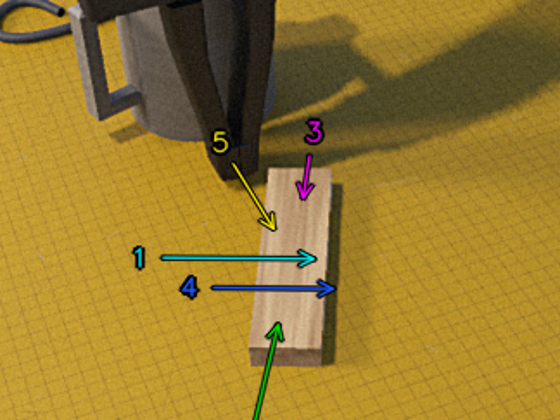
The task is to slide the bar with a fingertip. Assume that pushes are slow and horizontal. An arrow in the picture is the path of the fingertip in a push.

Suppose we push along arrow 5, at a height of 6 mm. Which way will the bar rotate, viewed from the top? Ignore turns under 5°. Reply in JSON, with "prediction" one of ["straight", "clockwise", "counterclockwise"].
{"prediction": "clockwise"}
